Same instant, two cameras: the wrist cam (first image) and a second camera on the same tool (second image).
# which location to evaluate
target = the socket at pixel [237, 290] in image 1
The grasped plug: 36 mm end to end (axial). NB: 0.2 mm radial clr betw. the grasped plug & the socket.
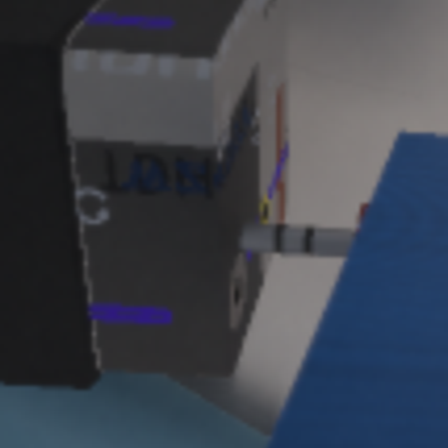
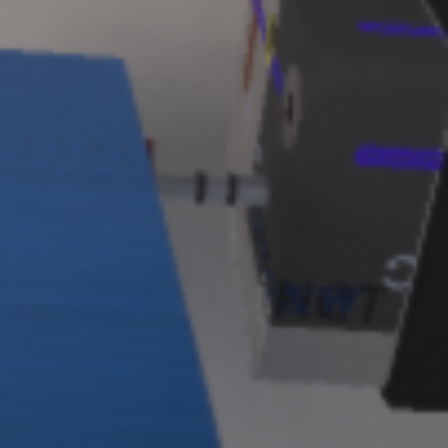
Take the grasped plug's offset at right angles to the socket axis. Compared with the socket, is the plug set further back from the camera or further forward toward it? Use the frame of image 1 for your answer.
Further forward
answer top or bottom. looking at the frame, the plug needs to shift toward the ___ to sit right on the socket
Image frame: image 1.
bottom
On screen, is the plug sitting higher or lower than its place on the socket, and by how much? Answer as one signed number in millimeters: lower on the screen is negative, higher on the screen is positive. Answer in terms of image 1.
+7 mm
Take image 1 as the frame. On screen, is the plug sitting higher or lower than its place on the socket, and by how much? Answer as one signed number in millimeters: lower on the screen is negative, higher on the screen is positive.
+7 mm
